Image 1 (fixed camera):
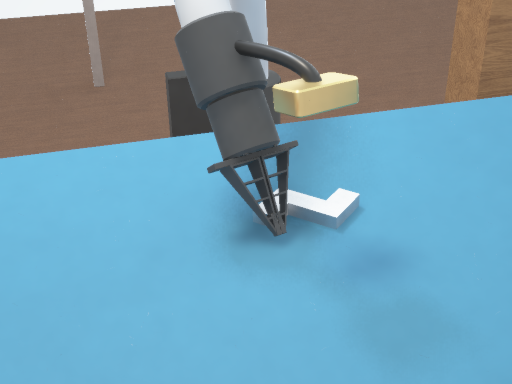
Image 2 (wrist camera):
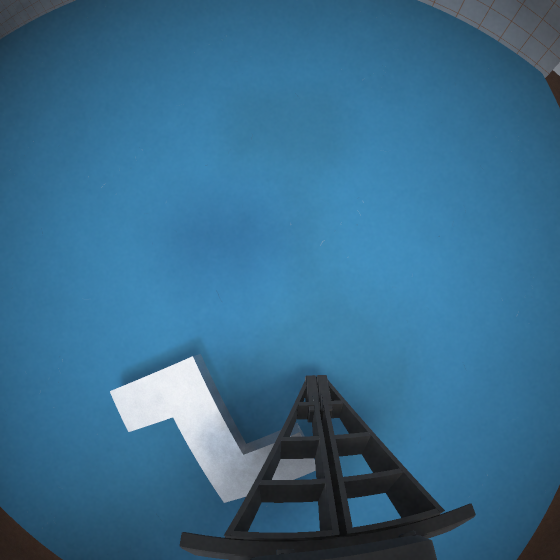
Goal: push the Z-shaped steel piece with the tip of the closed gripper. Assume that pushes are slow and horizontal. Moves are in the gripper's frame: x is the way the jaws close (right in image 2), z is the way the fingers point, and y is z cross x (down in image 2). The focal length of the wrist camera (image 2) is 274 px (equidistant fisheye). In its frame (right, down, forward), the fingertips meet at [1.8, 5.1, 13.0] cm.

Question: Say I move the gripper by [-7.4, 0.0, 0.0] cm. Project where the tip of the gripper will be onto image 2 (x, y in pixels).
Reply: [172, 377]

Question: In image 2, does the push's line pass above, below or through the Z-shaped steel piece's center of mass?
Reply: Above it

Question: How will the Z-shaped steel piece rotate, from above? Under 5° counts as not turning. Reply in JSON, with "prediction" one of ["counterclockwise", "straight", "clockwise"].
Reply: {"prediction": "counterclockwise"}
